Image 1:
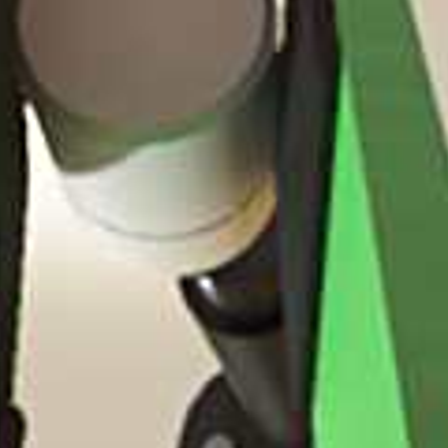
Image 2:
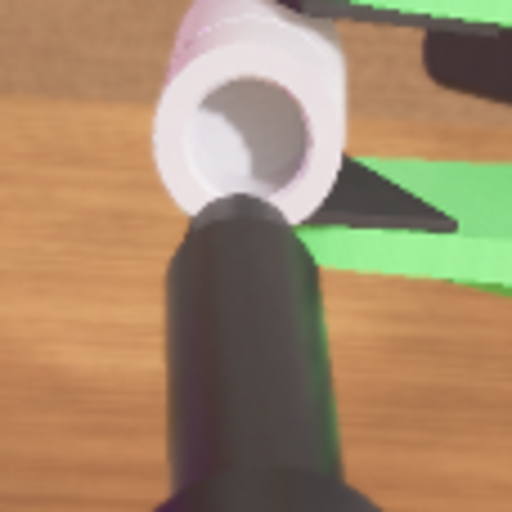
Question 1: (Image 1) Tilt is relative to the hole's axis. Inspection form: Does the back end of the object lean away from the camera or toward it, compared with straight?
The back end leans 7.1° toward the camera.
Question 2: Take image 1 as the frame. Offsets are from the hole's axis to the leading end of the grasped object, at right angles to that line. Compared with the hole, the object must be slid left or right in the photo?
Left
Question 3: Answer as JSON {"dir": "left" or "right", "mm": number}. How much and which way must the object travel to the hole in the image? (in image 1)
{"dir": "left", "mm": 3.4}
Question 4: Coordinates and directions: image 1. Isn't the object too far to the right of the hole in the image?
Yes
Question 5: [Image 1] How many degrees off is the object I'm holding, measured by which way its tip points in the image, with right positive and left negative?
-8.0°
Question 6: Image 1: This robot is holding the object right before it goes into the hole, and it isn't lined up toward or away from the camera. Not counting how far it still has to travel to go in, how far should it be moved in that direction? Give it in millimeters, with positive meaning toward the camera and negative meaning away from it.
-0.8 mm
